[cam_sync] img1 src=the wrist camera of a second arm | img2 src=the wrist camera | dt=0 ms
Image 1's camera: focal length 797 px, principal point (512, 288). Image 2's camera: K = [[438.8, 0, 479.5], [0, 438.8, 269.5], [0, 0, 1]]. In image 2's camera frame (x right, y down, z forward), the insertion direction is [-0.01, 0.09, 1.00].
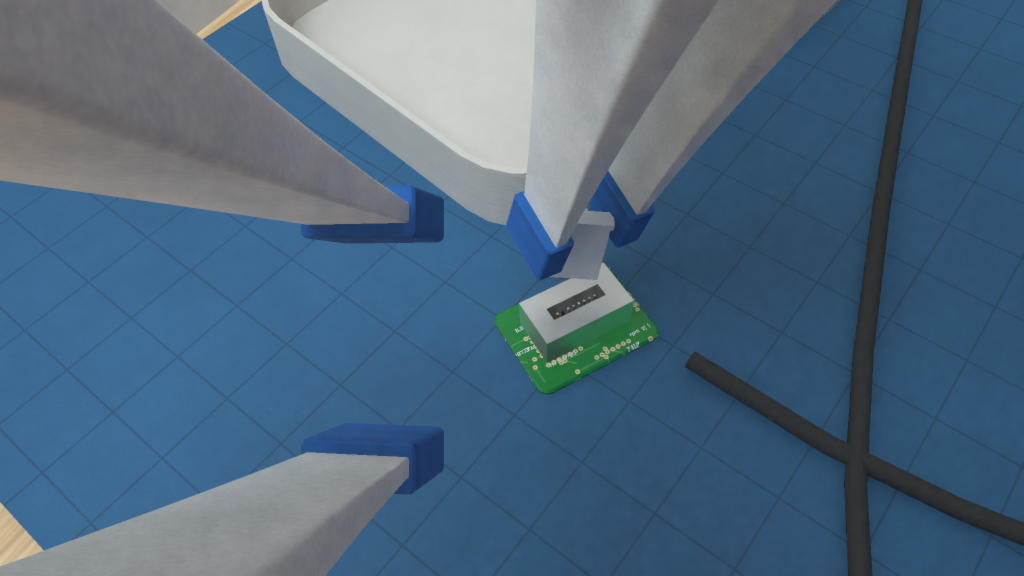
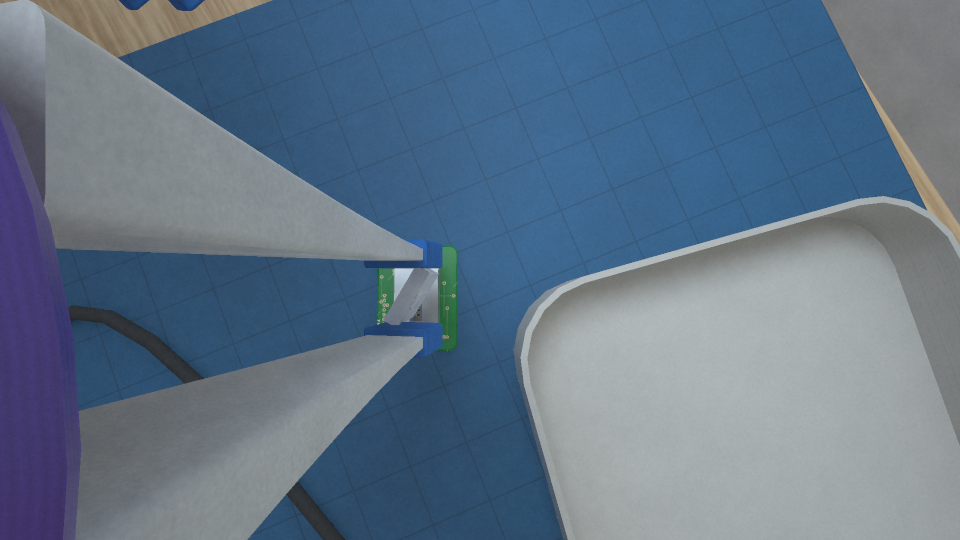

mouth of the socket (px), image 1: (576, 301)
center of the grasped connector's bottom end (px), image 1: (566, 272)
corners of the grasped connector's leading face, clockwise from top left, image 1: (536, 264), (596, 268), (597, 280), (535, 276)
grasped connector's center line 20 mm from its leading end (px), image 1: (575, 232)
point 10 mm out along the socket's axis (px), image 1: (577, 283)
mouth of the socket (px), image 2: (416, 297)
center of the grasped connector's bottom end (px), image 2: (421, 292)
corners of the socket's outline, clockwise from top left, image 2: (410, 274), (422, 274), (421, 321), (409, 321)
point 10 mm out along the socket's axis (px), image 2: (412, 297)
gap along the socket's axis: 12.8 mm
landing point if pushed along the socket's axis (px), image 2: (424, 293)
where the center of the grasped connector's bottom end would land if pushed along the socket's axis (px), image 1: (565, 296)

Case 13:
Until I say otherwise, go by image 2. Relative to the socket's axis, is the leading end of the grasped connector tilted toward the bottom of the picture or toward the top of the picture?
up

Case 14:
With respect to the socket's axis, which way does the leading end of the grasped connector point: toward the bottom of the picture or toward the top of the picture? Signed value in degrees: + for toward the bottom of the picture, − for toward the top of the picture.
-5

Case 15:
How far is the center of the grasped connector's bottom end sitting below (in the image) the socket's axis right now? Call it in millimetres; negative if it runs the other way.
-1.8

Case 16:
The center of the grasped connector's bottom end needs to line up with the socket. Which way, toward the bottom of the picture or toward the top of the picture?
down

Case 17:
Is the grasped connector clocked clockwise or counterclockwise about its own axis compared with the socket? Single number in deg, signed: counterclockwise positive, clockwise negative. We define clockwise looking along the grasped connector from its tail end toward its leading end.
-31

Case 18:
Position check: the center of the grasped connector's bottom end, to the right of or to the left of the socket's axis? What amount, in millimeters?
right, 3.6 mm

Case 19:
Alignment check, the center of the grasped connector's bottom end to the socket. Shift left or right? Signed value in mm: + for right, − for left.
-3.6

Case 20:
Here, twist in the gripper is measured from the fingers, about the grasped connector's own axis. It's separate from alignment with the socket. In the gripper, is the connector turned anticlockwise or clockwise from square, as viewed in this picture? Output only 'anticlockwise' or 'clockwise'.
clockwise

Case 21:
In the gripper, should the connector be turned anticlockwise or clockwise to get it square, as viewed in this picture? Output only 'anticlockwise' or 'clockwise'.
anticlockwise

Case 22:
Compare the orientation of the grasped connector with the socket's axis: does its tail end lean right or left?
left

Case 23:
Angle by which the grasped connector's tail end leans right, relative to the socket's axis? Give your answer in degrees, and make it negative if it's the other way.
-3

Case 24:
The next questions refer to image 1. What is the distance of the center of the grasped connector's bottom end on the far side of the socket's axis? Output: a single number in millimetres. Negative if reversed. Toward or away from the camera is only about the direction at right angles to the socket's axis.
2.0

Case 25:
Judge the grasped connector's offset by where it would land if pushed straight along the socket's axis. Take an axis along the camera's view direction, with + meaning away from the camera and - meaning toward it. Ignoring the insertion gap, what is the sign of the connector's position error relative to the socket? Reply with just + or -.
+
